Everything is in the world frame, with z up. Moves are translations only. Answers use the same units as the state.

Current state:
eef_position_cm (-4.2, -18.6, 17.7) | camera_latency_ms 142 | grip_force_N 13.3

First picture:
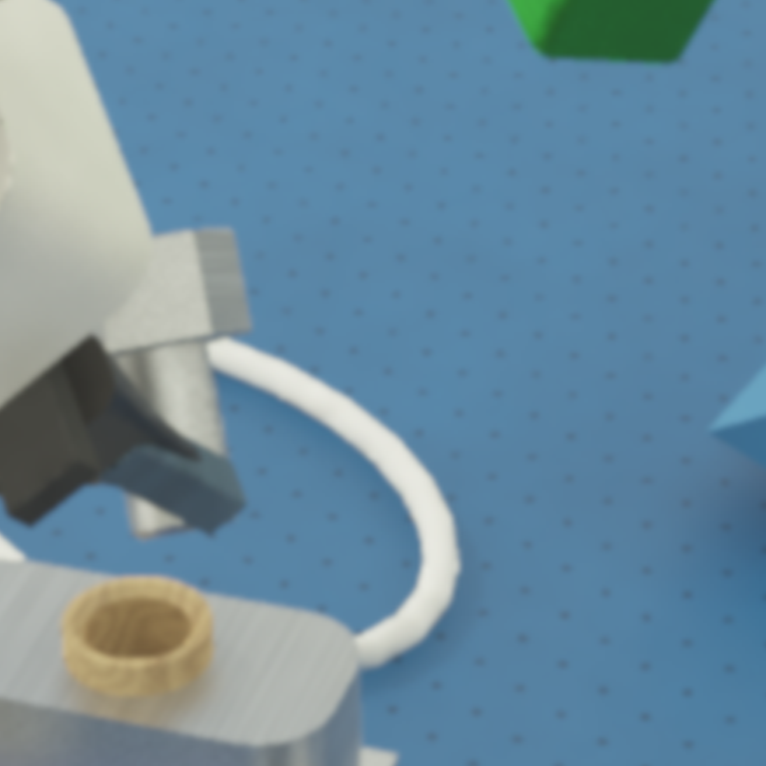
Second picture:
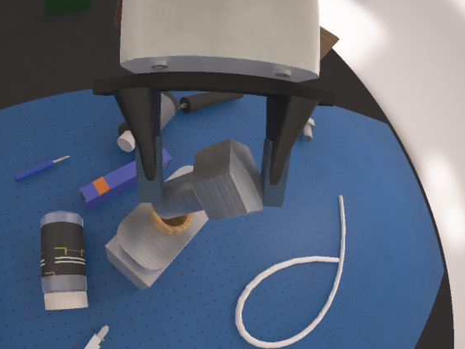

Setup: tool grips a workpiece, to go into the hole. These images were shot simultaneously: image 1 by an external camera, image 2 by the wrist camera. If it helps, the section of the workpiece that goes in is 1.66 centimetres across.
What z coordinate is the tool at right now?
17.7
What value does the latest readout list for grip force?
13.3 N
